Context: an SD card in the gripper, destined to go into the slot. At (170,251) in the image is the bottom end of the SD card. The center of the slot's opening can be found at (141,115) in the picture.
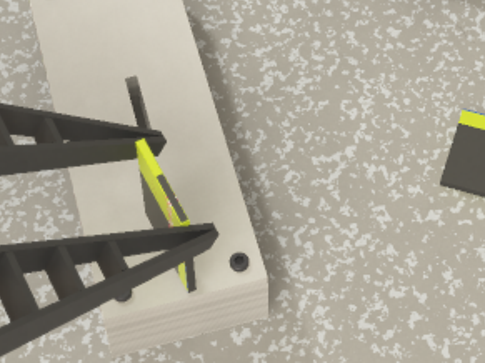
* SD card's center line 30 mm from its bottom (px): (162,184)
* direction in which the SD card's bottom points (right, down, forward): [-0.01, 0.63, 0.77]
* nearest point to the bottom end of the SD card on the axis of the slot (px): (139,105)
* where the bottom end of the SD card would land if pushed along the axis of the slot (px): (171,261)

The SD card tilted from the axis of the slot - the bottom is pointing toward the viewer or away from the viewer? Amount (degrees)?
0°

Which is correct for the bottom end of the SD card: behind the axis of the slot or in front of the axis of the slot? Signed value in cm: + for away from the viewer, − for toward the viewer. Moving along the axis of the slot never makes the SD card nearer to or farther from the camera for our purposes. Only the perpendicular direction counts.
-4.28

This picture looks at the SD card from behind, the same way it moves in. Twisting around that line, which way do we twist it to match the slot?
Clockwise.

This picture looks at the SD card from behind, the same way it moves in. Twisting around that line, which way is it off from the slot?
Counterclockwise.

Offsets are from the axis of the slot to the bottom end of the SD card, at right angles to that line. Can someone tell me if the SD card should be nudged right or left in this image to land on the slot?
It should be nudged left.

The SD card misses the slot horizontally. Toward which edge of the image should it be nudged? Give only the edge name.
left
